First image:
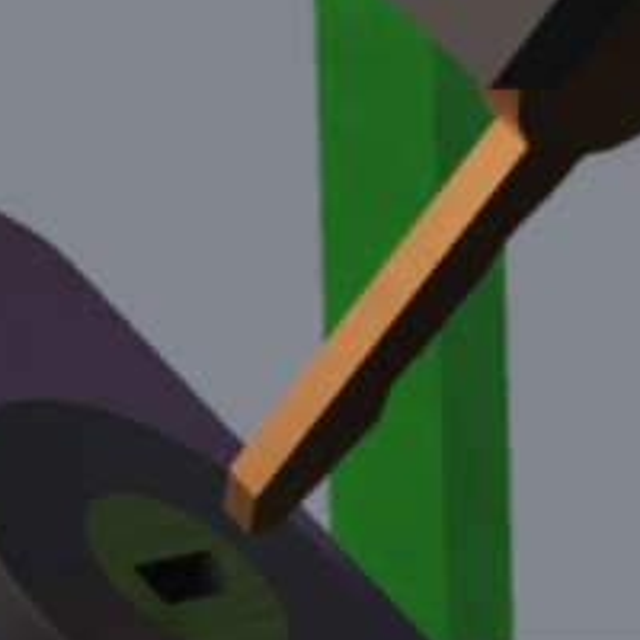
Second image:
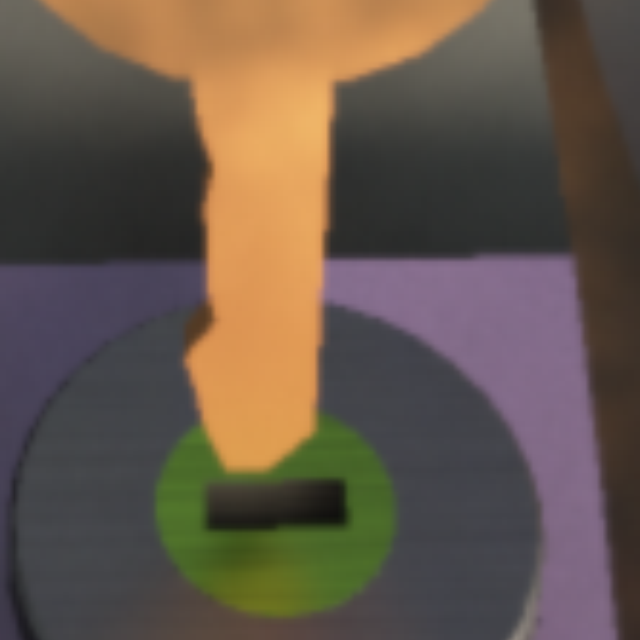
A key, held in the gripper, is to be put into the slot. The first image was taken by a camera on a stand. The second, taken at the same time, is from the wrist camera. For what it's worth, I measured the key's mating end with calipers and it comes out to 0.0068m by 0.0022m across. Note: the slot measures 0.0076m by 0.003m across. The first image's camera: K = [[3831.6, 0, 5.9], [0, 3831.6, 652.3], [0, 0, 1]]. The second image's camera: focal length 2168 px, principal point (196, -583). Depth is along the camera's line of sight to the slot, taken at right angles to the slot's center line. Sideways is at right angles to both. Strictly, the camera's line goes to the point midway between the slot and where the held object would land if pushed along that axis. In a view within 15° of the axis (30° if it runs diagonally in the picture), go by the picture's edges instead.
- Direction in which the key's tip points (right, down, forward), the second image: [-0.01, 0.90, 0.44]
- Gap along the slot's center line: 4 mm
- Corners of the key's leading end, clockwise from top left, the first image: (223, 506), (244, 504), (270, 532), (248, 535)
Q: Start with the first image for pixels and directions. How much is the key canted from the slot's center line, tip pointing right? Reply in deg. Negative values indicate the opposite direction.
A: 0
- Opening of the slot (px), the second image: (275, 504)
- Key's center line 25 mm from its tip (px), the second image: (257, 87)
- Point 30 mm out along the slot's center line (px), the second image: (293, 72)
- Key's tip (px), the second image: (246, 451)
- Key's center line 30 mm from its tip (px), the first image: (585, 83)
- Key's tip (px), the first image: (246, 519)
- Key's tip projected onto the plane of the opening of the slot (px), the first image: (204, 574)
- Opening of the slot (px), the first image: (187, 578)
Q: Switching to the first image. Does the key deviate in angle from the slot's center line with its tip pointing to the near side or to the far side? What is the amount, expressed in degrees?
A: 0 degrees
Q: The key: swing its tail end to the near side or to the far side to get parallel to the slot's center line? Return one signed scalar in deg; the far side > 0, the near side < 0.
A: 0
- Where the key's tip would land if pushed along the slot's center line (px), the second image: (244, 505)
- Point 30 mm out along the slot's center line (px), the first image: (520, 147)
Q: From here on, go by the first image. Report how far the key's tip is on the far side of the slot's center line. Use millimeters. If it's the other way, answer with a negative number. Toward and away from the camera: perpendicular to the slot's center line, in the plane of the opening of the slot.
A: 2
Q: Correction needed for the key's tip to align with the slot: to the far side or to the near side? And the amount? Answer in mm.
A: Near side, 2 mm
